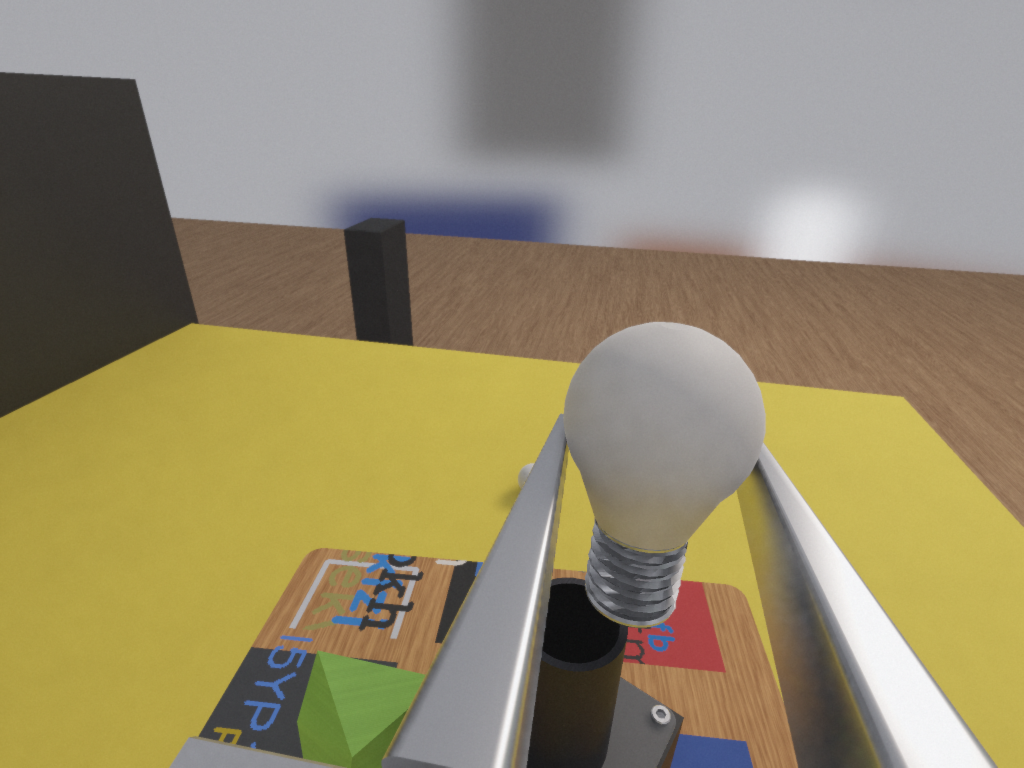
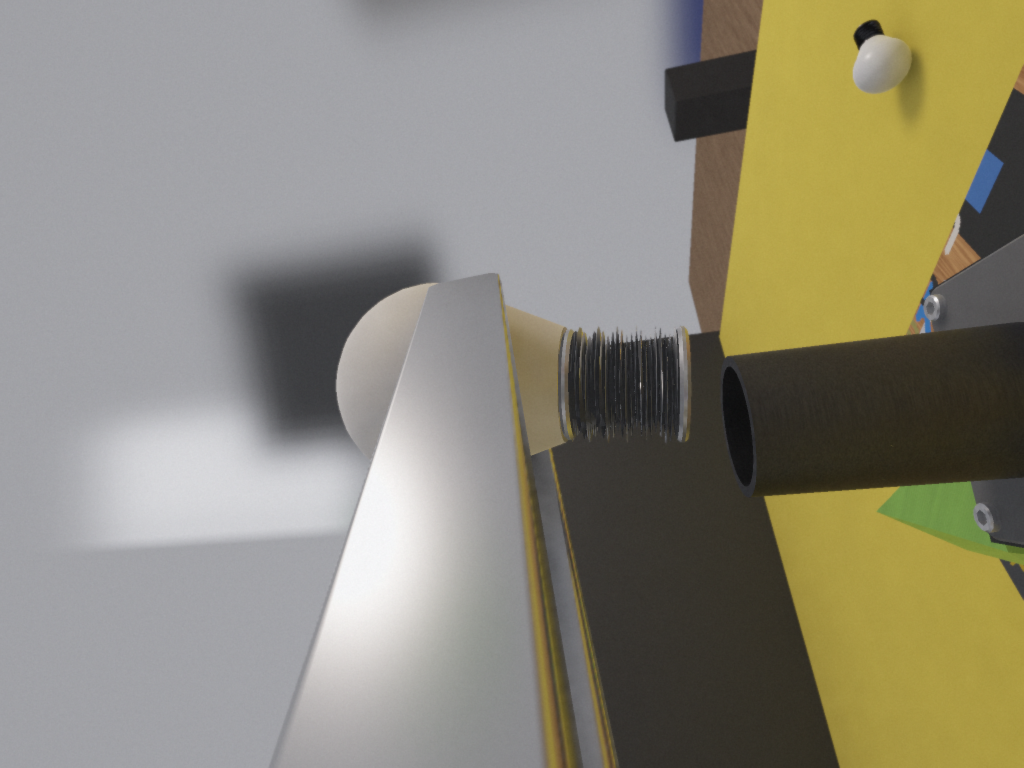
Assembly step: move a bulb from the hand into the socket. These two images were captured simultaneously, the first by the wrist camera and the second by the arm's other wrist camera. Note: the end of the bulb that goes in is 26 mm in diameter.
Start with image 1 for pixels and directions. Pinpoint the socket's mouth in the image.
(572, 620)
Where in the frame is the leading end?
(628, 595)
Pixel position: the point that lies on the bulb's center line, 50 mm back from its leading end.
(656, 438)
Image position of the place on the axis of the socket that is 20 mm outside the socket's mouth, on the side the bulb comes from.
(577, 571)
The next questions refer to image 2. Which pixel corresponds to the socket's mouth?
(736, 425)
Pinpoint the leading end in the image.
(686, 384)
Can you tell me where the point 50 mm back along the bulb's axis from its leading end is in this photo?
(465, 384)
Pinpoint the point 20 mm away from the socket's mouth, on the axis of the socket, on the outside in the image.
(647, 434)
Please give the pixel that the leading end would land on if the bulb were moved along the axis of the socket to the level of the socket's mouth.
(741, 378)
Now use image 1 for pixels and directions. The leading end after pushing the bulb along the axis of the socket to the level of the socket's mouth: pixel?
(624, 621)
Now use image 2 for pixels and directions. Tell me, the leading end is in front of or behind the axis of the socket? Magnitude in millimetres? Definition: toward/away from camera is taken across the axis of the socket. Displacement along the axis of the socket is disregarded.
in front, 11.3 mm
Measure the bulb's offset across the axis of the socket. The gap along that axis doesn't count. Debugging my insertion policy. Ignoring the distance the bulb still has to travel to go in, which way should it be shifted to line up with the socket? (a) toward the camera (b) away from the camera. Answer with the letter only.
b
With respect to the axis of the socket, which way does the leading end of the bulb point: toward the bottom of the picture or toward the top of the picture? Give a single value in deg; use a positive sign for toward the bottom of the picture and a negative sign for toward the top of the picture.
7
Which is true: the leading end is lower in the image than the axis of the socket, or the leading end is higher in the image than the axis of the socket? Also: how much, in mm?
higher, 10.2 mm
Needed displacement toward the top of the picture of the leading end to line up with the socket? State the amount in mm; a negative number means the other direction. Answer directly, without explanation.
-10.2
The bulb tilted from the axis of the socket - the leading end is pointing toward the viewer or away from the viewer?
toward
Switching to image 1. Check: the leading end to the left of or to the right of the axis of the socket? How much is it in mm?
right, 14.8 mm
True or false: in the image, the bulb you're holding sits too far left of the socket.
False
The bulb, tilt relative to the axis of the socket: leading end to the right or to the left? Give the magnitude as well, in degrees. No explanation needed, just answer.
left, 1°
